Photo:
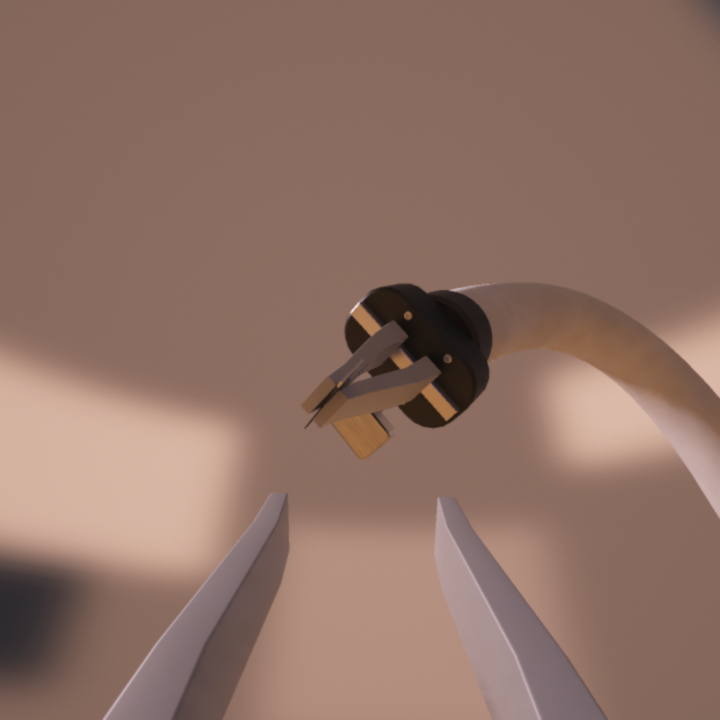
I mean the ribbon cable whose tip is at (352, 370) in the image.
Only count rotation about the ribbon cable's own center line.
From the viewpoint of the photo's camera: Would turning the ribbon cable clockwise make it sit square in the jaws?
yes
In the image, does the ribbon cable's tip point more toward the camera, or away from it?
toward
